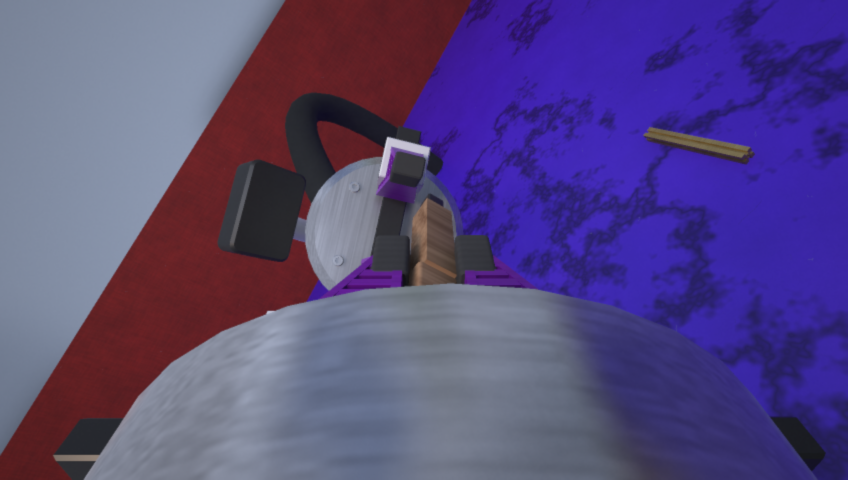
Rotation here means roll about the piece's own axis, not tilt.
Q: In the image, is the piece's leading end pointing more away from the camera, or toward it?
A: Away

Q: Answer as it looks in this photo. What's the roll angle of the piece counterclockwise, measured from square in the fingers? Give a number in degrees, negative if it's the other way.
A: -31.9

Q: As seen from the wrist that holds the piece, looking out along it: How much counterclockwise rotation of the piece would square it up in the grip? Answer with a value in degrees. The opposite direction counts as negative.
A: 31.9

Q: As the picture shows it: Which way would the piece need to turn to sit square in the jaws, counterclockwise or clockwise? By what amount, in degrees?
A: Counterclockwise, 31.9°
